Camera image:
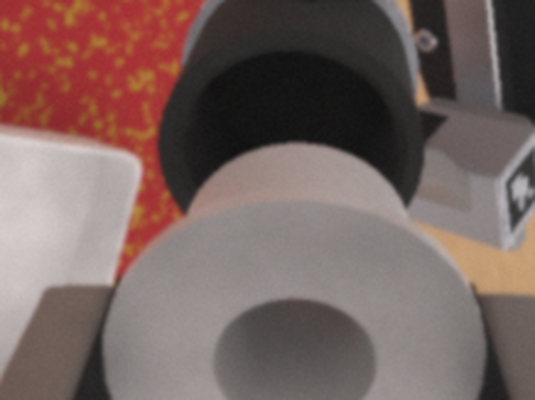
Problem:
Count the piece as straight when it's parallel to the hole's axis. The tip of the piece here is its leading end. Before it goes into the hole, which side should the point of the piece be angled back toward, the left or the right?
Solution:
It should be angled back toward the right.
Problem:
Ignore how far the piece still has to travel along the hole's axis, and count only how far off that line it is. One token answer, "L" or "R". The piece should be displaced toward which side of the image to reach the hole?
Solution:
L
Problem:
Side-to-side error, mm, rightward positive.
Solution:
1.9 mm
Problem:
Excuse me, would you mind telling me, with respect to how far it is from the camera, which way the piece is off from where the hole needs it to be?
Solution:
Too far from the camera
